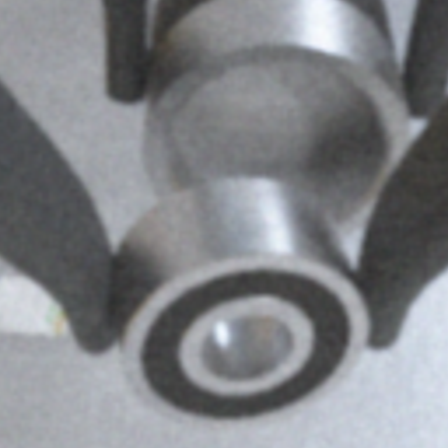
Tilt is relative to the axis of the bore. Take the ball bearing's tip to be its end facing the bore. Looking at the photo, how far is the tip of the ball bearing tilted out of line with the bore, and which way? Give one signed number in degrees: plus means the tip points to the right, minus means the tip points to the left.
-10°
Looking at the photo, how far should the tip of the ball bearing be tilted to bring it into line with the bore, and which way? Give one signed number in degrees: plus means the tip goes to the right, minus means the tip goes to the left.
10°
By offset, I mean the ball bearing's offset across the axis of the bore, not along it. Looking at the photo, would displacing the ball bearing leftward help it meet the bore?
No
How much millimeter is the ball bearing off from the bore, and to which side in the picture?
7.5 mm to the left
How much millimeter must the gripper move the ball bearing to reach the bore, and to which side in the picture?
7.5 mm to the right
